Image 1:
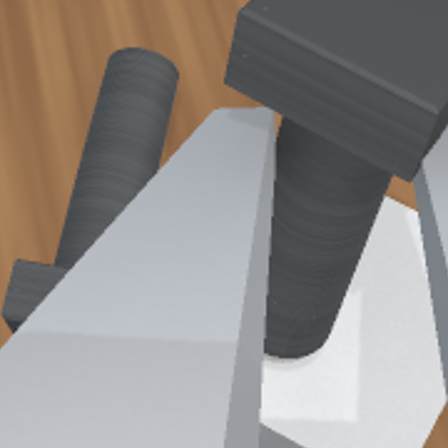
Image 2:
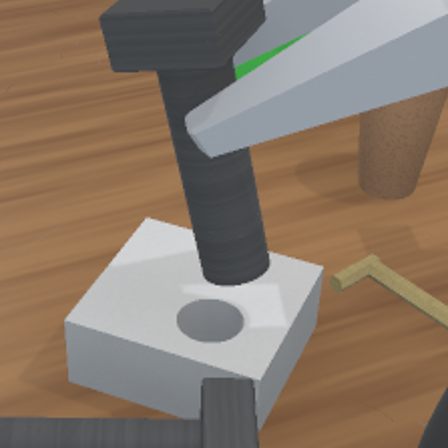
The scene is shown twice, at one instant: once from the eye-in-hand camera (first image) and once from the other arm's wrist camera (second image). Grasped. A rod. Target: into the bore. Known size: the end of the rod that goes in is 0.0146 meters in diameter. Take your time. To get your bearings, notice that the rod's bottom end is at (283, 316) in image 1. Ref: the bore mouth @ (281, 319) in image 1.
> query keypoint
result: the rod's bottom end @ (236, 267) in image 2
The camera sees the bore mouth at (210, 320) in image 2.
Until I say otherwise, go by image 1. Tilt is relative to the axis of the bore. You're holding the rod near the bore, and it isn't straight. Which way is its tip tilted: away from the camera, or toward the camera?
toward

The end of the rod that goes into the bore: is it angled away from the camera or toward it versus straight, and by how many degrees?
Toward the camera, 13°
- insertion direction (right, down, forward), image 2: [-0.04, 0.71, 0.70]

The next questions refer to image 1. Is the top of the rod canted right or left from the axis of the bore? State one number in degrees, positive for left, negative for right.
-8
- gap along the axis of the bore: 14.4 mm
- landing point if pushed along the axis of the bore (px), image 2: (232, 319)

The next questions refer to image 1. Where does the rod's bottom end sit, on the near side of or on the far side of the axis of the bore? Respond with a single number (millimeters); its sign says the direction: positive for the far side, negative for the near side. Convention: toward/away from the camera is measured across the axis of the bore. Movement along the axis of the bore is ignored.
-5.1
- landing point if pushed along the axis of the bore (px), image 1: (281, 348)
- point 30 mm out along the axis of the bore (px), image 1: (286, 239)
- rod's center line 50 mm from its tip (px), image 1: (363, 66)
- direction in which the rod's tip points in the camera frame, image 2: [0.19, 0.78, 0.60]
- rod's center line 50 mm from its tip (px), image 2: (188, 37)
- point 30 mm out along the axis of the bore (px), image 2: (215, 207)

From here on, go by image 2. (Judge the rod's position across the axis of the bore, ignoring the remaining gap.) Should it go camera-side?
Yes.
